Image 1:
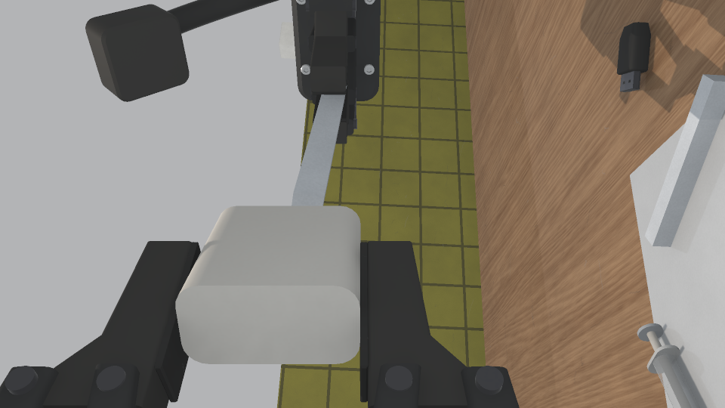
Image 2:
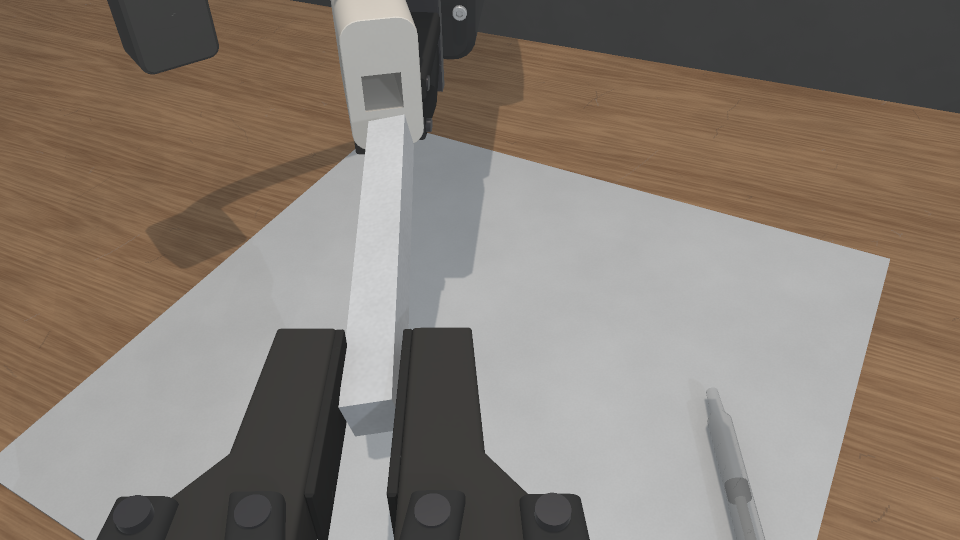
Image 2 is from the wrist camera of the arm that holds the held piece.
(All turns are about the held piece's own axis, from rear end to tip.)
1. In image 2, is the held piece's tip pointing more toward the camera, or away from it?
away

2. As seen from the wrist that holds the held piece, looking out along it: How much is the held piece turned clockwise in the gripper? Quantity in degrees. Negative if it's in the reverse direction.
-10

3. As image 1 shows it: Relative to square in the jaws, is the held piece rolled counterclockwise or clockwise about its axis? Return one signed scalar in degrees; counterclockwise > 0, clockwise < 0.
-10
